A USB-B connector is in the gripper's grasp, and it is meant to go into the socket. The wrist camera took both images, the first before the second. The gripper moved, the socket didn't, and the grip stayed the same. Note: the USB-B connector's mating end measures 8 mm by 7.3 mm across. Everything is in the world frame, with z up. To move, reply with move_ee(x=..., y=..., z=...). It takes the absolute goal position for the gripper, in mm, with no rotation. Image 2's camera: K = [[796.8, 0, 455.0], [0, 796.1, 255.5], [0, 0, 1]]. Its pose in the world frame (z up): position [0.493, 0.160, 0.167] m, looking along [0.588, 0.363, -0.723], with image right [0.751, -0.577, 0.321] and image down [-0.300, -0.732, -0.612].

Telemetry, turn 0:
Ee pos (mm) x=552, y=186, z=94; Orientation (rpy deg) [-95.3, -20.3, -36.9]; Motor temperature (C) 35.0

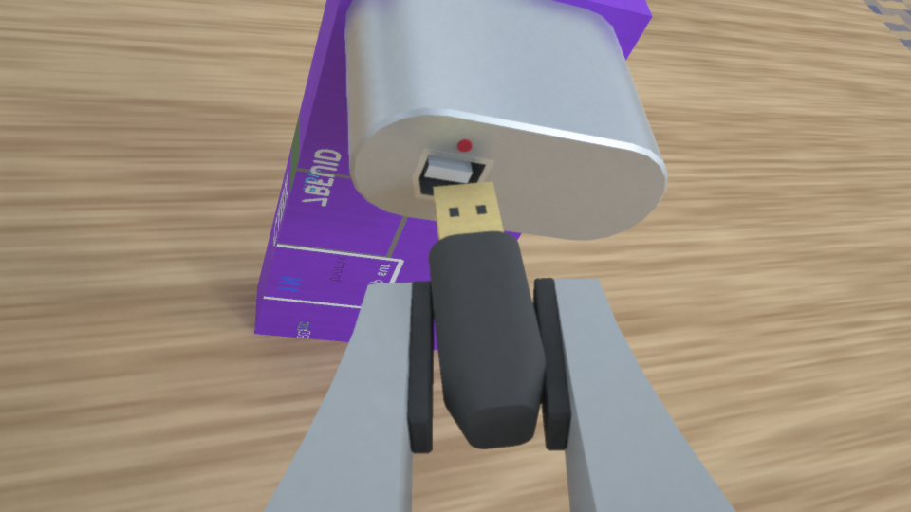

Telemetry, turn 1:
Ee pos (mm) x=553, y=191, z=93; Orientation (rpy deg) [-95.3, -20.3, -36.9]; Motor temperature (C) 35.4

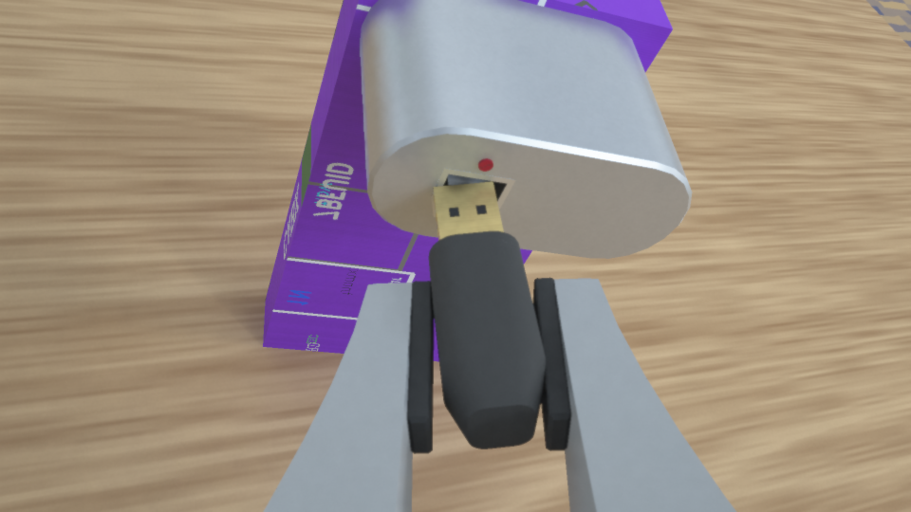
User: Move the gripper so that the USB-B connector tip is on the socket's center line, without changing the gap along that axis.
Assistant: move_ee(x=553, y=191, z=94)
